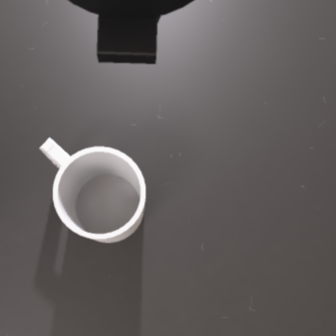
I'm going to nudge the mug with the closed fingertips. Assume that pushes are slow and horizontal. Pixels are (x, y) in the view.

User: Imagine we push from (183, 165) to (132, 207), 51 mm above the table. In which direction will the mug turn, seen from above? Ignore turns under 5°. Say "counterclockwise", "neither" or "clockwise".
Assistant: clockwise
